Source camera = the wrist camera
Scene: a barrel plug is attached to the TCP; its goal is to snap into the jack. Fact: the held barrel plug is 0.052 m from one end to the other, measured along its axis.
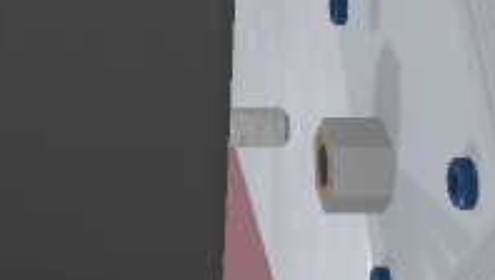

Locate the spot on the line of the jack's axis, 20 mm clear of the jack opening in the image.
(176, 165)
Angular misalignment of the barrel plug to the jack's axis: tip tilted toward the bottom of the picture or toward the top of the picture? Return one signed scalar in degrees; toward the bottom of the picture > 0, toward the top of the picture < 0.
0
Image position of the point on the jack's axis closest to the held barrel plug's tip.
(299, 165)
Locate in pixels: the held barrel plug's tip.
(287, 127)
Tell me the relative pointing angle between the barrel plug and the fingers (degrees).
90
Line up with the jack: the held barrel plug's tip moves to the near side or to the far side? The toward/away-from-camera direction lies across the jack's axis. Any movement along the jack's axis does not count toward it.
near side
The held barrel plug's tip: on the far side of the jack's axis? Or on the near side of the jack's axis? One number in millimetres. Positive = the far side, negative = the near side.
7.3
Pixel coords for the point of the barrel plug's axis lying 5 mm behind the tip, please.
(252, 127)
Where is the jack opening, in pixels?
(323, 165)
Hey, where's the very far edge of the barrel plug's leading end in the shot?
(284, 127)
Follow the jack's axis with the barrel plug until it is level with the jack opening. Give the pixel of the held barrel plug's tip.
(310, 127)
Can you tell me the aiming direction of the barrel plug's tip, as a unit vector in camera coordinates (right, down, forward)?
[1.00, 0.00, 0.00]
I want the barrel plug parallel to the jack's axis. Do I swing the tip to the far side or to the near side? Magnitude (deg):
0 degrees
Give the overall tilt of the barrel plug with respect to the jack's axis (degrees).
0
